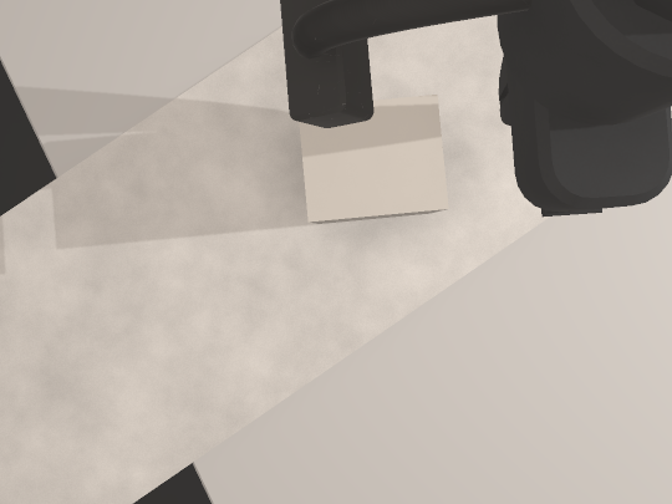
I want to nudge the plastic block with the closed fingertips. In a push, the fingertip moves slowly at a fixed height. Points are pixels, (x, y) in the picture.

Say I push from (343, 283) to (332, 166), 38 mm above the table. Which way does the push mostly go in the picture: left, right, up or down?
up

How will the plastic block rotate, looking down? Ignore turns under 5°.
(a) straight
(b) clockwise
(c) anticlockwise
b
